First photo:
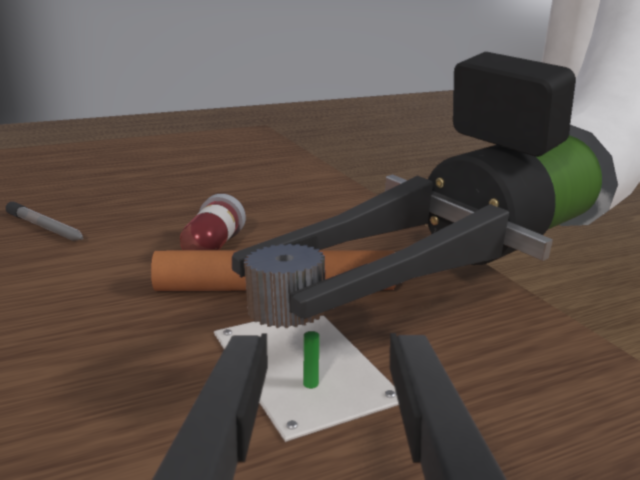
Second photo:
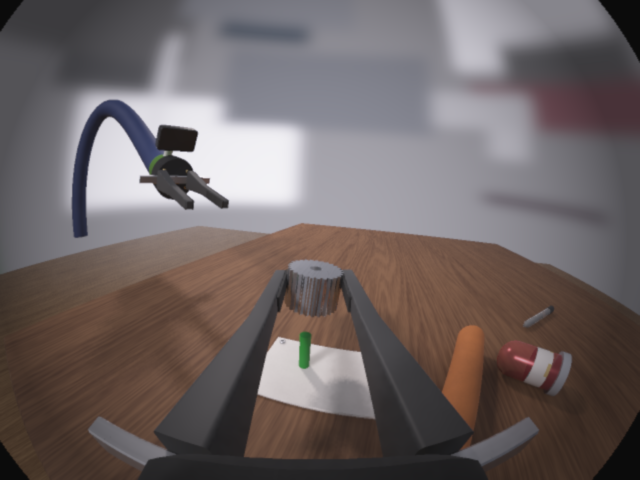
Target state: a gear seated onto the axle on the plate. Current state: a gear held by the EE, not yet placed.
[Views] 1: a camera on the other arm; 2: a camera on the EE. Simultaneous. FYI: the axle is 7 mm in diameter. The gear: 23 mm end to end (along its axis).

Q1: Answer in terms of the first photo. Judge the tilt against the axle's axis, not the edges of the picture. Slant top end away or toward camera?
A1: toward
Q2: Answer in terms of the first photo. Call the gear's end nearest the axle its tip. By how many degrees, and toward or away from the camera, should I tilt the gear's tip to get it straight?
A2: 3.6 degrees, away from the camera.
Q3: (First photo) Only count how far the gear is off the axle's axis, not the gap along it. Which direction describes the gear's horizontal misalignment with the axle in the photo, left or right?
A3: Left
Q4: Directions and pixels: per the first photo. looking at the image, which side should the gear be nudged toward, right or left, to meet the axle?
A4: right
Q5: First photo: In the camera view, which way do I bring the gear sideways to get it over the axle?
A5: To the right
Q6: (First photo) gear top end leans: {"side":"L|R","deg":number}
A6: {"side":"L","deg":2.6}
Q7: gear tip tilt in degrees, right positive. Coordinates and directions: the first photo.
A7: 2.6
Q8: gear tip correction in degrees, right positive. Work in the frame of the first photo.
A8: -2.6
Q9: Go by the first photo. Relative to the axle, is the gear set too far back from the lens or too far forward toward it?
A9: Too far forward toward the lens, 5.6 mm.
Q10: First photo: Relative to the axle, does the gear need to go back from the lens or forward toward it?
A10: Back from the lens, 5.6 mm.
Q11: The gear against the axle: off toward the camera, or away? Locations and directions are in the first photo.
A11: toward the camera
